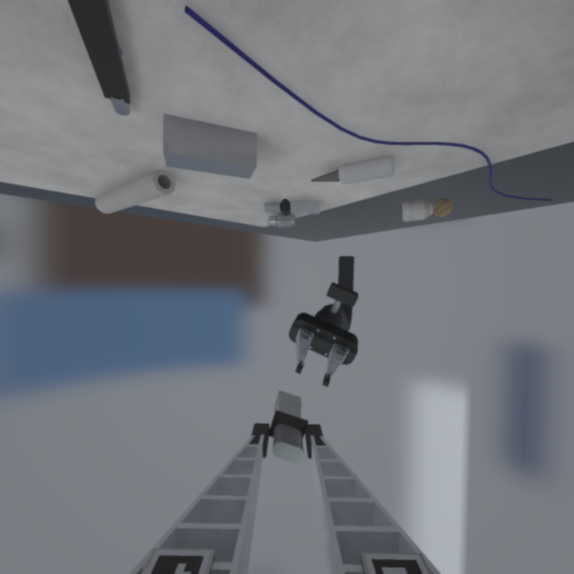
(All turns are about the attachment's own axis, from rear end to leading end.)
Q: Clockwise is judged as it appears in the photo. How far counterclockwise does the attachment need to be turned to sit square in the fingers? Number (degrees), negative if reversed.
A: 17
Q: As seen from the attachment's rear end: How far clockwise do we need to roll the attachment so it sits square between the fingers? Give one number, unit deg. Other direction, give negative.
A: -17
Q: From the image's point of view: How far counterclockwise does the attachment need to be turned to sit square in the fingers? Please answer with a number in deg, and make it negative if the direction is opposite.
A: 17
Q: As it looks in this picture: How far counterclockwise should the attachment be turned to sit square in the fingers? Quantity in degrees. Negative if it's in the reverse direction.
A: 17
